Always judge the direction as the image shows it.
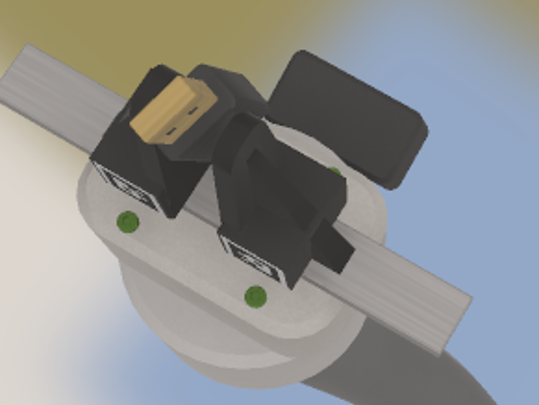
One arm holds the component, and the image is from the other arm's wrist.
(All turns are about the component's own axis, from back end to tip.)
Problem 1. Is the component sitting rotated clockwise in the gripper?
yes
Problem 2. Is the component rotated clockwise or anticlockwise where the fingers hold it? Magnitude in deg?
20 degrees clockwise
